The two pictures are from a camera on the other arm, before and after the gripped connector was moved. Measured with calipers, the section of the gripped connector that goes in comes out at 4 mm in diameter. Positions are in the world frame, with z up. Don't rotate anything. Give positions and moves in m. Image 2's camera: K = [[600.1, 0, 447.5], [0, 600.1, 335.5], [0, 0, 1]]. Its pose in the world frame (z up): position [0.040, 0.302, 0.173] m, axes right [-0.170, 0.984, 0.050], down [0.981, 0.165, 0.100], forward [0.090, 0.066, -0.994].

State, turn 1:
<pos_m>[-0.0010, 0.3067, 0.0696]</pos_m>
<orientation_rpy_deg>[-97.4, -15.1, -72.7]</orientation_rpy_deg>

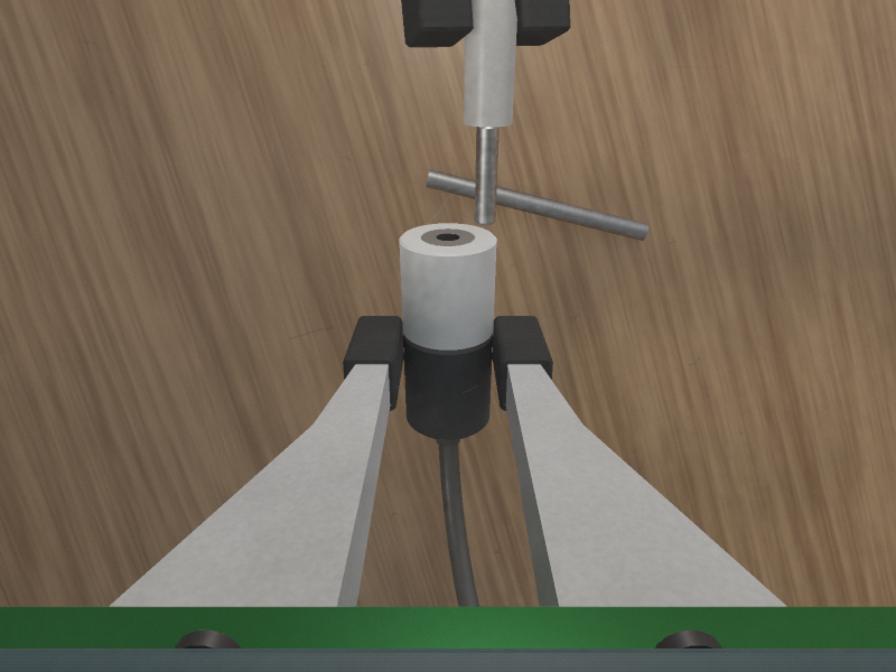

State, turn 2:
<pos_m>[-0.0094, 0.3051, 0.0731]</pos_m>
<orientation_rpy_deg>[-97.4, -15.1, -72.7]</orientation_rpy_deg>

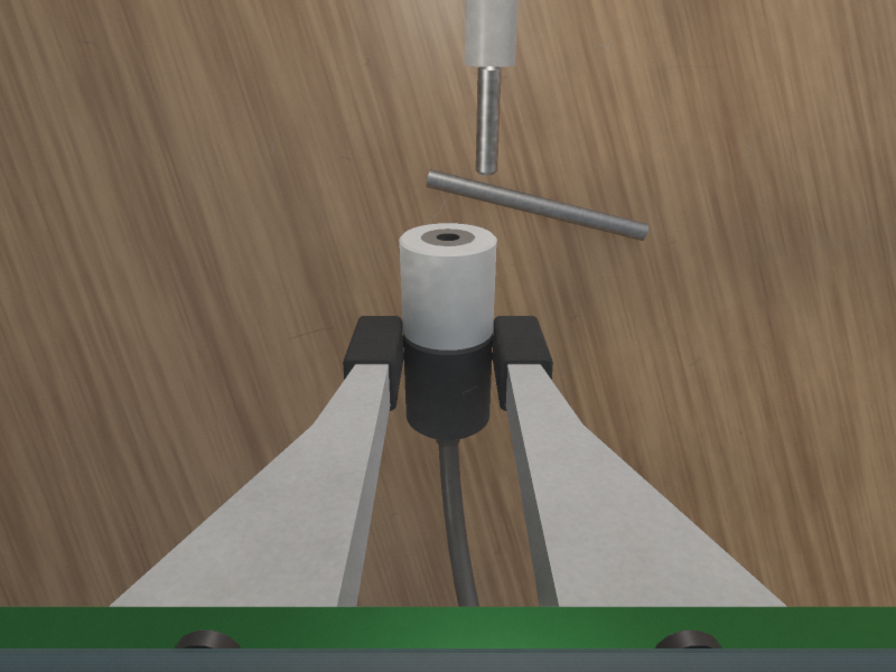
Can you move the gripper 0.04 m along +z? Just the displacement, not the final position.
[0.0000, 0.0000, 0.0400]
